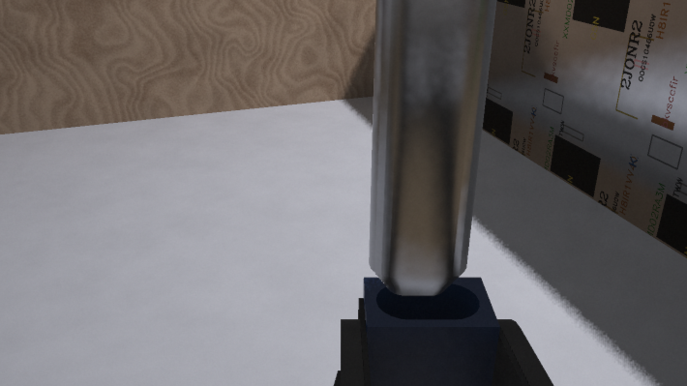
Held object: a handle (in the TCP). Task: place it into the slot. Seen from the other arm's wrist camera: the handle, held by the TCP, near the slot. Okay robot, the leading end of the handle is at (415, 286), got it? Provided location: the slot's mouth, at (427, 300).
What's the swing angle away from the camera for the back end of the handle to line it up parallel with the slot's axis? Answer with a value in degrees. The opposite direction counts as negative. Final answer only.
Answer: 0.0
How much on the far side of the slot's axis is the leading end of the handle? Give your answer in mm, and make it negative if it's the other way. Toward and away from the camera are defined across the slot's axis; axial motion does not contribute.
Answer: -5.9
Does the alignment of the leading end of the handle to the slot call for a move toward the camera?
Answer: No
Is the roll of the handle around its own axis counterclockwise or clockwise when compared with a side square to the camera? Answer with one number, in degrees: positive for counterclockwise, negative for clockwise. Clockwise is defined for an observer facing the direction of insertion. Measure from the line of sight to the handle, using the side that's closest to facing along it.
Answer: +8.4
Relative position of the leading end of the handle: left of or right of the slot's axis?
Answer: Left
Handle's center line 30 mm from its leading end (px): (429, 85)
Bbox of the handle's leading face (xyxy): [387, 277, 444, 295]
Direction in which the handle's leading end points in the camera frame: [0.00, 0.89, 0.45]
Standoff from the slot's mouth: 6.4 mm
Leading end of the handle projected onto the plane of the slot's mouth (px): (413, 321)
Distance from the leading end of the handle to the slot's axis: 6.2 mm
